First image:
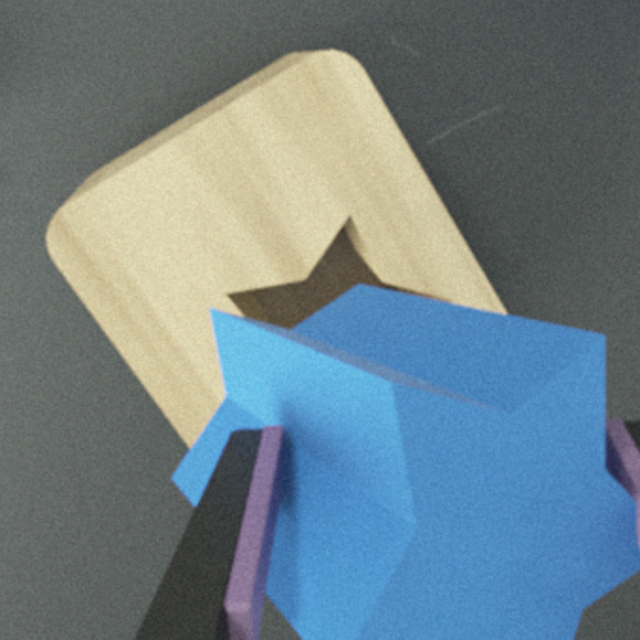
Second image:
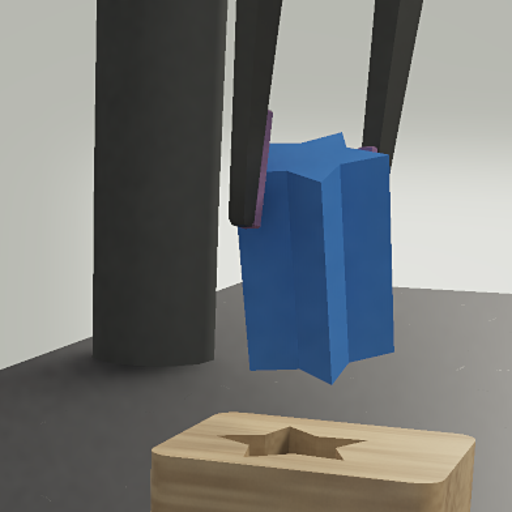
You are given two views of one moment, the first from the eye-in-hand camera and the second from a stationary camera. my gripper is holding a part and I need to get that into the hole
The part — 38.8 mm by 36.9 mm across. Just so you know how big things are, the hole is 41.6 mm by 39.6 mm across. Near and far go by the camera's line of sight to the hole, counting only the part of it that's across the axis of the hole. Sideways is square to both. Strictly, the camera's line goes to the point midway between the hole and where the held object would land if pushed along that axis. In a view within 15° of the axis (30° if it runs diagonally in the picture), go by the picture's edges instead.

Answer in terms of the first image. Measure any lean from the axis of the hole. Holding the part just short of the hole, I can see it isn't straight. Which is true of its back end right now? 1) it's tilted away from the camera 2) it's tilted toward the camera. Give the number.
2
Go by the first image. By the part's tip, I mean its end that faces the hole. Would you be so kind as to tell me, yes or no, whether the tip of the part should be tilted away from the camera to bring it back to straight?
No
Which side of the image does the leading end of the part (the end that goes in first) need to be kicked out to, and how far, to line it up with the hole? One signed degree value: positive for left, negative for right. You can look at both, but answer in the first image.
-18°
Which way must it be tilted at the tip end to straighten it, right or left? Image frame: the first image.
right
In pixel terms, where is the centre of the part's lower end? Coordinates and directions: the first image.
x=296, y=404
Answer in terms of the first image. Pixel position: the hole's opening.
x=339, y=333
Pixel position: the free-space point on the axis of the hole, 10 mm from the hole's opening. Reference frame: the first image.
x=349, y=352
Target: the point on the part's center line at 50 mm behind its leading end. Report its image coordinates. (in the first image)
x=495, y=520
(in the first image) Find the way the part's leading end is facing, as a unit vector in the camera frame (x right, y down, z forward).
[-0.45, 0.02, 0.89]
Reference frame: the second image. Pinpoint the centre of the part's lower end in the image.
x=318, y=351
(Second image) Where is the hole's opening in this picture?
x=291, y=443
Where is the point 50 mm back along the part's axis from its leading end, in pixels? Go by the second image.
x=307, y=171
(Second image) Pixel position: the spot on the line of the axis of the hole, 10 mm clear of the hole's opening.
x=293, y=406
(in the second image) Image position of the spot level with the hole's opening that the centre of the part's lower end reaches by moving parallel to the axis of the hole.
x=314, y=437
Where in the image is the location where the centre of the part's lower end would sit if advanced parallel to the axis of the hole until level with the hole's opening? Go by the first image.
x=281, y=350
